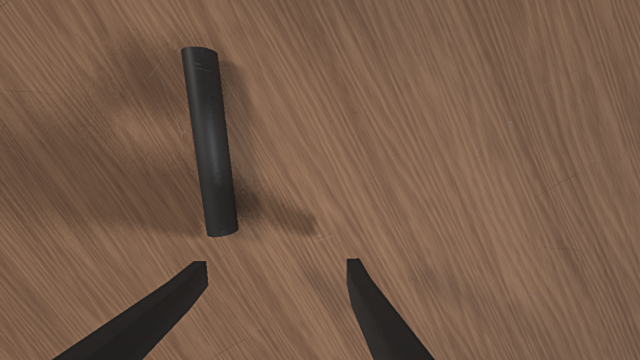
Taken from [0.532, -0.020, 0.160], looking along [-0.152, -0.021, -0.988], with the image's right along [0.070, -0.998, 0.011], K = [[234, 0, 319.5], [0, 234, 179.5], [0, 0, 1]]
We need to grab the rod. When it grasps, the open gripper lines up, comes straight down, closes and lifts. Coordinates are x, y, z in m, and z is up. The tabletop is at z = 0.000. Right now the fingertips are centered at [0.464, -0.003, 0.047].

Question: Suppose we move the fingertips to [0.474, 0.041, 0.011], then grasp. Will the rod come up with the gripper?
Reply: Yes

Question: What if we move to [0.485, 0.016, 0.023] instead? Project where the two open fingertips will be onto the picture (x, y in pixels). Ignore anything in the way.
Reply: [193, 218] and [312, 216]

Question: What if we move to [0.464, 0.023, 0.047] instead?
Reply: [156, 270] and [295, 268]
